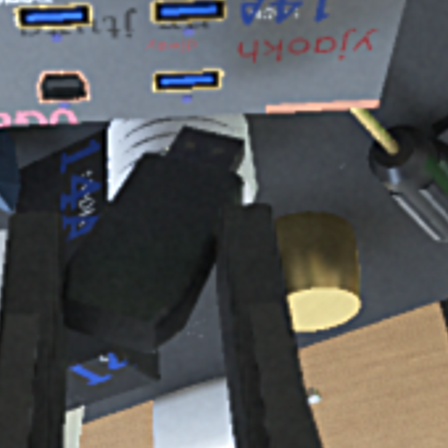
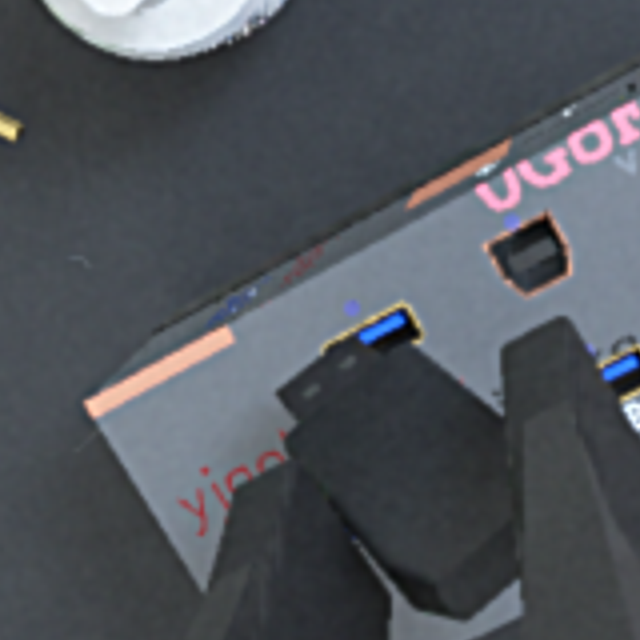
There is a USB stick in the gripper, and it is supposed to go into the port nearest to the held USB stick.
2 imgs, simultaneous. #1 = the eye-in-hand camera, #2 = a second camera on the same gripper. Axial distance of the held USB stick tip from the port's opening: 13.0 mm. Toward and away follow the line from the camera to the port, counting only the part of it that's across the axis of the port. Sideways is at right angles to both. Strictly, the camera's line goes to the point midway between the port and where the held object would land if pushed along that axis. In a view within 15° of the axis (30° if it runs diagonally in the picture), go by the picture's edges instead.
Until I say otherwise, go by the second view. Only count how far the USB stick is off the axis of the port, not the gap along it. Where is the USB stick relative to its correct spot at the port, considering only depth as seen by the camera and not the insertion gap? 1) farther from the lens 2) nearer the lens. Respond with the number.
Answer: 1
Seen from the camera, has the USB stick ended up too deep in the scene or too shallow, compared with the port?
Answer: Too deep
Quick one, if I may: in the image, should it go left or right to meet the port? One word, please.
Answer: right
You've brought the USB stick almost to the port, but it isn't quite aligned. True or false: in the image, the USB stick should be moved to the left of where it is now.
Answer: False
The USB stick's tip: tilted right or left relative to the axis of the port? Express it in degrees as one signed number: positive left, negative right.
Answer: 29
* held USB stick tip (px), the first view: (213, 141)
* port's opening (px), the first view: (187, 80)
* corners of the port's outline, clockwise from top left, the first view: (154, 73), (220, 70), (219, 87), (154, 90)
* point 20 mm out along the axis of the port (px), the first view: (196, 168)
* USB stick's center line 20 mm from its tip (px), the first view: (176, 206)
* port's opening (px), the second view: (372, 342)
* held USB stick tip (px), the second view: (322, 373)
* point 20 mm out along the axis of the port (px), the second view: (348, 392)
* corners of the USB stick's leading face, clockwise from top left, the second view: (273, 391), (352, 329), (370, 356), (292, 417)
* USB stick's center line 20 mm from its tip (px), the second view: (386, 437)
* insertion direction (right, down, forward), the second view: [0.09, -0.19, 0.98]
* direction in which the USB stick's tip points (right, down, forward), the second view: [-0.43, -0.24, 0.87]
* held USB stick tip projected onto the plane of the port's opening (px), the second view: (340, 342)
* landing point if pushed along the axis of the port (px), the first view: (206, 86)
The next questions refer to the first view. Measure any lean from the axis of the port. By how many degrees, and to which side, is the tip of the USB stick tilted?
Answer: 22° to the right
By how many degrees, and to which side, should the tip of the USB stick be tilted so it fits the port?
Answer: 22° to the left
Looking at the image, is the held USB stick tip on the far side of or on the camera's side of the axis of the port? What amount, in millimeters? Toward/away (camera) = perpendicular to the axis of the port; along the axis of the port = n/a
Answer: 2.4 mm to the far side
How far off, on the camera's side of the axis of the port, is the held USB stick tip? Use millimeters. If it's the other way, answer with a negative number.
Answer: -2.4
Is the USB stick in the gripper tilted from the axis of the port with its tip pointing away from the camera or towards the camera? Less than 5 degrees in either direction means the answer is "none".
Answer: away
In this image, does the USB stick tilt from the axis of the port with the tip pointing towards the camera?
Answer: no
